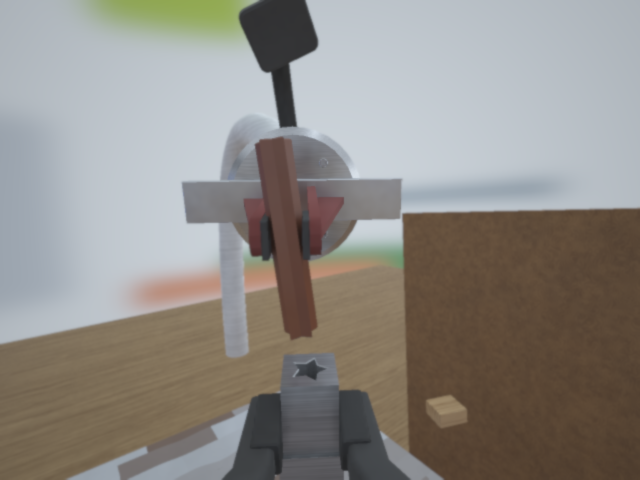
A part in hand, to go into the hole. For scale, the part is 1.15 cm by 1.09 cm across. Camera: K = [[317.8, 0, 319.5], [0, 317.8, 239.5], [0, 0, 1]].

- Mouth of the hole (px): (309, 368)
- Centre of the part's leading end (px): (301, 333)
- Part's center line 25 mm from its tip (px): (290, 261)
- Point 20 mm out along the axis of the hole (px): (308, 315)
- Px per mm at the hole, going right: 2.9
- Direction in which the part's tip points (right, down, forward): [0.13, 0.98, 0.17]
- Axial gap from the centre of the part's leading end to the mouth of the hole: 14 mm
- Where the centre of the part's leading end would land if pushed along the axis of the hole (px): (302, 370)
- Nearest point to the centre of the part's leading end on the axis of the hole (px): (308, 331)
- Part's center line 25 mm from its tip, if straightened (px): (299, 261)

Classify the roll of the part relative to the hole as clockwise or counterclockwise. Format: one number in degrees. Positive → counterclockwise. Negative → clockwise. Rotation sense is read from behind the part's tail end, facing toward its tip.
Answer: 19.6

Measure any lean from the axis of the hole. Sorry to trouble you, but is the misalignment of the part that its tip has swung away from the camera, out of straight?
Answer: No

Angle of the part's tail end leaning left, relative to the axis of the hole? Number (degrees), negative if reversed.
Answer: 6.5
